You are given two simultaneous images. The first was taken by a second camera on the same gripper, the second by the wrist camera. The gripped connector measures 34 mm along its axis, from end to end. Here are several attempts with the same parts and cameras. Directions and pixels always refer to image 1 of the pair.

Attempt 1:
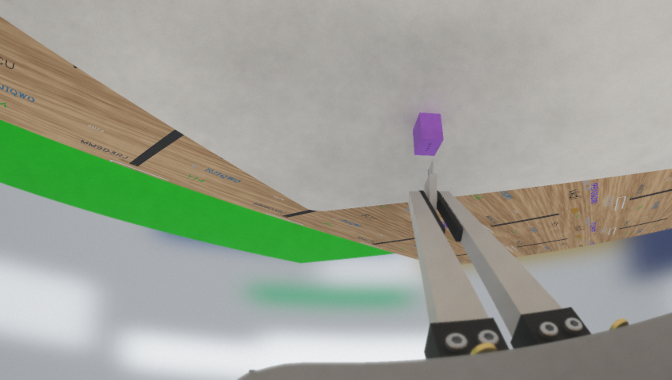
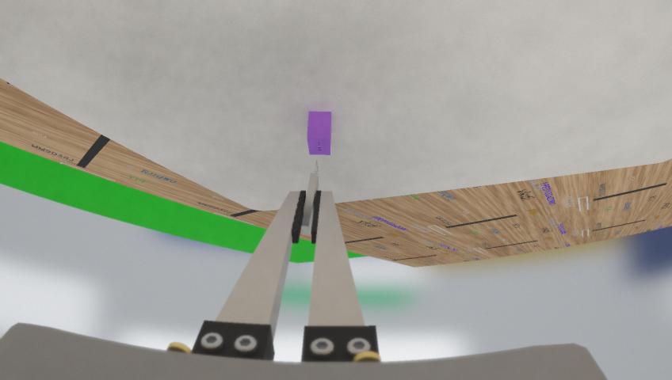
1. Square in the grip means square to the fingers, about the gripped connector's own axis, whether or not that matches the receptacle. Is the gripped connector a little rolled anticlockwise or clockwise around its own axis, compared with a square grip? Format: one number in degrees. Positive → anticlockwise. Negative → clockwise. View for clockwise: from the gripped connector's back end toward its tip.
-1
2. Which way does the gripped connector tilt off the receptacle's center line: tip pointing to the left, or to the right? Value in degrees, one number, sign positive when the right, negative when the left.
4
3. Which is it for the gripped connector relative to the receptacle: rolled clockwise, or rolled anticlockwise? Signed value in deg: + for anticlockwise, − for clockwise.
0
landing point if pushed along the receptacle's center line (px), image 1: [428, 145]
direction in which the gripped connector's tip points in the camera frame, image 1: [0.13, -0.88, 0.46]
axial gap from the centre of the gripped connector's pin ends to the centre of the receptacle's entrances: 11.0 mm

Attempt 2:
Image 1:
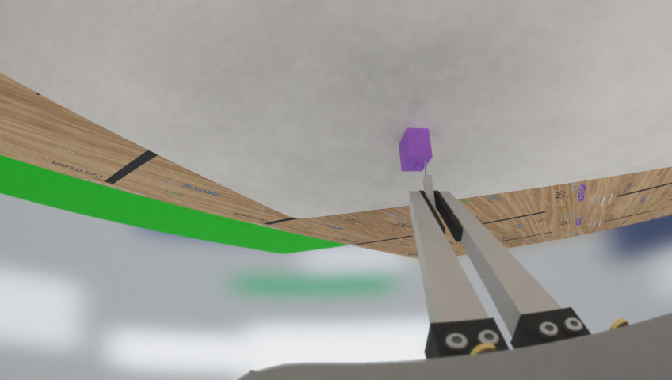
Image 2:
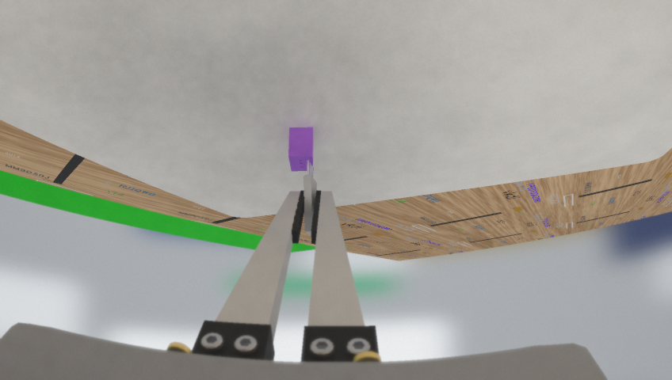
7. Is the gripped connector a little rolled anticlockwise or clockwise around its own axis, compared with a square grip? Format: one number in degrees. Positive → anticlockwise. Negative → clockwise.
11
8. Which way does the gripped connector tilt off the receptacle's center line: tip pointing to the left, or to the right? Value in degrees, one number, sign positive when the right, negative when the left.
-1
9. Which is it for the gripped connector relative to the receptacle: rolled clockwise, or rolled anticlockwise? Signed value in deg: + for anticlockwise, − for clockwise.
13
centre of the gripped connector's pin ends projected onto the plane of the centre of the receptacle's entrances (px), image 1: [424, 163]
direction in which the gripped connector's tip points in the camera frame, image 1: [-0.05, -0.95, 0.31]
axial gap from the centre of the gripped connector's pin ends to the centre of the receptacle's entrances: 0.2 mm

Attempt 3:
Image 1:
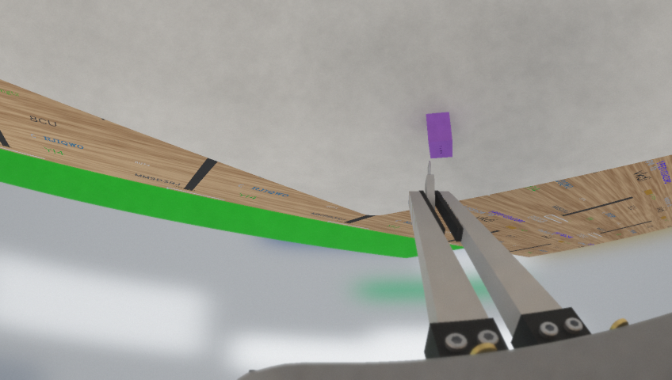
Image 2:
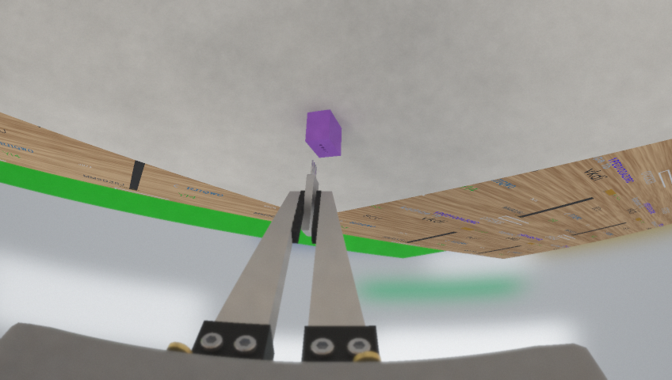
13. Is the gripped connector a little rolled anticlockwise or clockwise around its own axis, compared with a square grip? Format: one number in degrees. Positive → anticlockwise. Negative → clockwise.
8
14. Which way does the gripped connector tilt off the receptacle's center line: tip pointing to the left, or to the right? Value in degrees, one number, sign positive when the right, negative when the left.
2
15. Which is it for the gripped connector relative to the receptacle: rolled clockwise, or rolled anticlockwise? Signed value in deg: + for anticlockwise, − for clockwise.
-9
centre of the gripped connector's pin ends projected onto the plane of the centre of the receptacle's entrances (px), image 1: [428, 155]
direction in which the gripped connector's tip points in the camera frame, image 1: [0.07, -0.94, 0.33]
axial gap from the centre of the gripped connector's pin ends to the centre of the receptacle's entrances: 4.4 mm

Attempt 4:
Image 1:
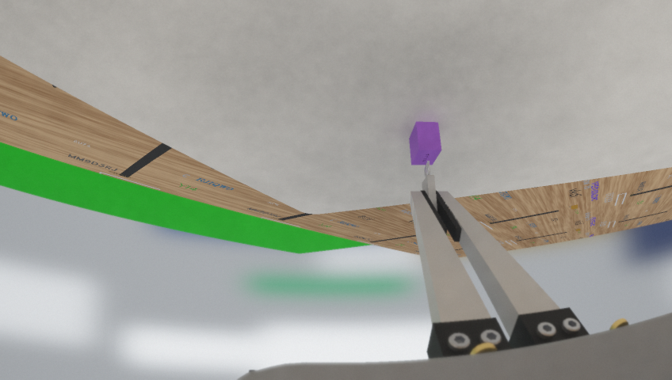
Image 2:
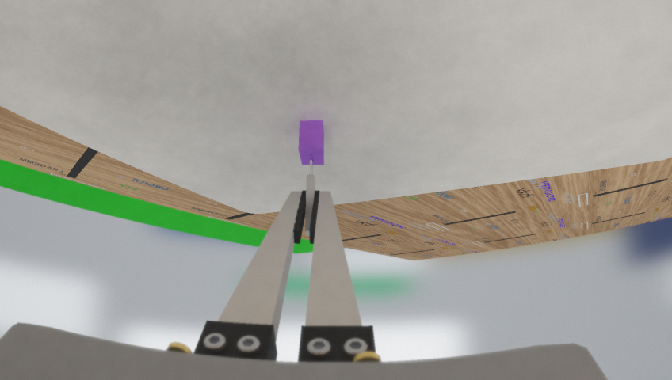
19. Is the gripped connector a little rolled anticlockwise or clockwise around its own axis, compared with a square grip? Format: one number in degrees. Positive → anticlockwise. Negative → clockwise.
0
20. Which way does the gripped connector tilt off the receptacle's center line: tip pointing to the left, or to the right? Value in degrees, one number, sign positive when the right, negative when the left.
0
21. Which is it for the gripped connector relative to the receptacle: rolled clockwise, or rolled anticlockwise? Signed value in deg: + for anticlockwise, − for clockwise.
0
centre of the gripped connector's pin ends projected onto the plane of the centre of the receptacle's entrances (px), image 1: [425, 157]
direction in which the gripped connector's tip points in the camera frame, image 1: [0.00, -0.95, 0.31]
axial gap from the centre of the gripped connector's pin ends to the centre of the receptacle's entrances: 3.2 mm

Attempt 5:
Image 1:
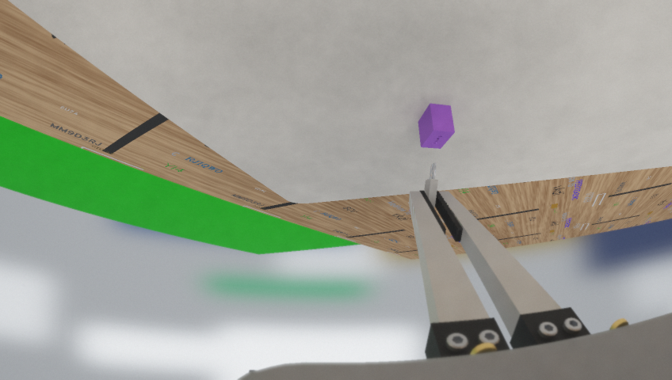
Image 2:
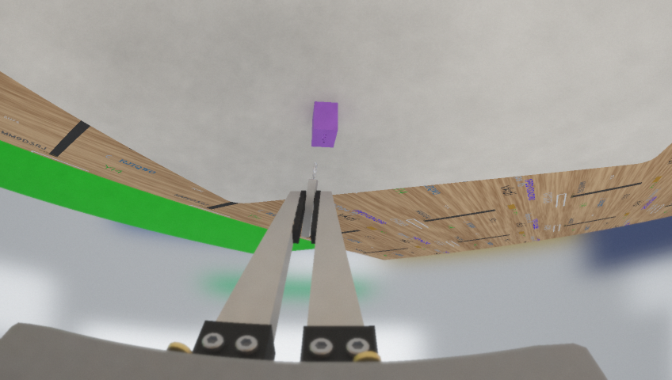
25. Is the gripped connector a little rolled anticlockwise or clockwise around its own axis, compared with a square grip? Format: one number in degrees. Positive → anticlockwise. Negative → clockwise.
1
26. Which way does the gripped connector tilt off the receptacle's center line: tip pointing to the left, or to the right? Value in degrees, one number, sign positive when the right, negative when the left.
13
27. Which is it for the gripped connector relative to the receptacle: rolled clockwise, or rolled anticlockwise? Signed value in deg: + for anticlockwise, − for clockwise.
7
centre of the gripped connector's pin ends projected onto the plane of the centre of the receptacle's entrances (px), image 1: [430, 138]
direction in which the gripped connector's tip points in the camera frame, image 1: [0.13, -0.99, 0.00]
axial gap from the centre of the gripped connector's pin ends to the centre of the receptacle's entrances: 13.1 mm

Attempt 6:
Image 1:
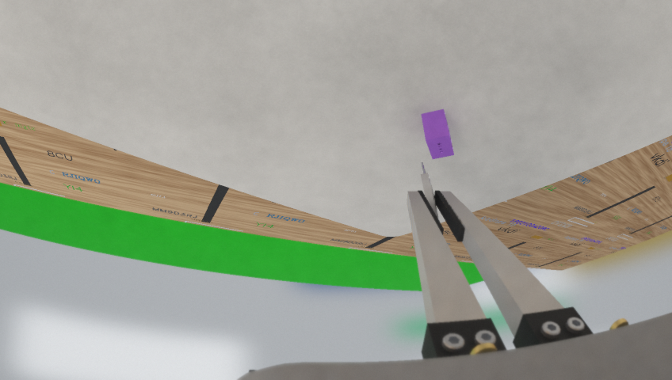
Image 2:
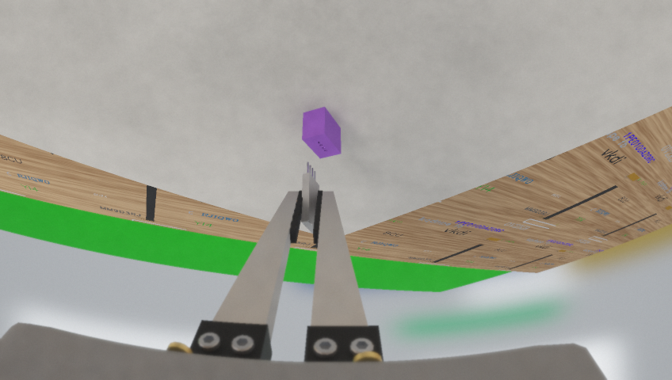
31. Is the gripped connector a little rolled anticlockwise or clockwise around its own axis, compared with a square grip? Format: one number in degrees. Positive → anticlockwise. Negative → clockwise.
22
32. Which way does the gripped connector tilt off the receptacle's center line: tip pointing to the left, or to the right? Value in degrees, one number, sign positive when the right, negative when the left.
-4
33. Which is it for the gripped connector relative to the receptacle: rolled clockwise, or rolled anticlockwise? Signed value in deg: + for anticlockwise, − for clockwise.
-1
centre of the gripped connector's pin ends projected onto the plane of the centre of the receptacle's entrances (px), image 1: [422, 162]
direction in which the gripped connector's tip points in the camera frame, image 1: [-0.03, -0.81, 0.59]
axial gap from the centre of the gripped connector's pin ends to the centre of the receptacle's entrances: 2.8 mm
